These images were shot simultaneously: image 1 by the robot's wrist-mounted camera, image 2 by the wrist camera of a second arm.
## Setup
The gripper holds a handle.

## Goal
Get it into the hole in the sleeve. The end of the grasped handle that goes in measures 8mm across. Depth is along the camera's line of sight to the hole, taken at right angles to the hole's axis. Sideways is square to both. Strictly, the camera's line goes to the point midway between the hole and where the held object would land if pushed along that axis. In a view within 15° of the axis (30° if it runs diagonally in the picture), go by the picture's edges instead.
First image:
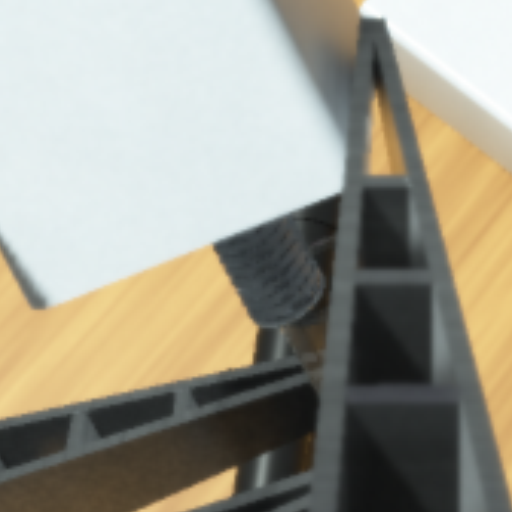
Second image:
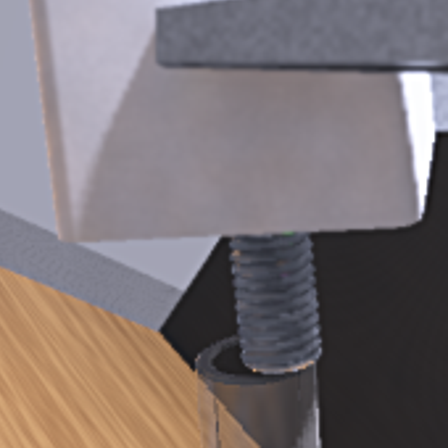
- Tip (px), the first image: (288, 299)
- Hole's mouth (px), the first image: (323, 275)
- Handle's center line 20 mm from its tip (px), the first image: (200, 131)
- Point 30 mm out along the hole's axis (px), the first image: (189, 30)
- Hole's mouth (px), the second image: (255, 355)
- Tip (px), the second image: (282, 357)
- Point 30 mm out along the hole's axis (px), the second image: (238, 64)
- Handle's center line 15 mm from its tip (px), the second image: (267, 212)
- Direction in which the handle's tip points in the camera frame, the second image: [0.05, 0.95, 0.30]
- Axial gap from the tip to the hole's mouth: 1.3 mm
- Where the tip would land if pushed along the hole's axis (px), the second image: (282, 369)
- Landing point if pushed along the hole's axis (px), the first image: (294, 309)
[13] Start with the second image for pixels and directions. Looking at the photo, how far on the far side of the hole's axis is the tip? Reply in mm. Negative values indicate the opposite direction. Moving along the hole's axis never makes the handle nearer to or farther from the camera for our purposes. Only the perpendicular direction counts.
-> -3.6
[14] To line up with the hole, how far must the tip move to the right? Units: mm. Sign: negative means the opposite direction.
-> -2.6
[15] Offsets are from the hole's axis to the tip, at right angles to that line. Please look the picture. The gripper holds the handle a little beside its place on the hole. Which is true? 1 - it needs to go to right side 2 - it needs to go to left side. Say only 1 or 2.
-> 2
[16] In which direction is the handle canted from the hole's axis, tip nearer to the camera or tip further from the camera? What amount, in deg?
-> 1° nearer
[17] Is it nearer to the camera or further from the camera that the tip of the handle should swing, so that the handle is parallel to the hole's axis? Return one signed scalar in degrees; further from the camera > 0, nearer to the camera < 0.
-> 1
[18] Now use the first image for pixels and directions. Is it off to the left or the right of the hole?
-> left
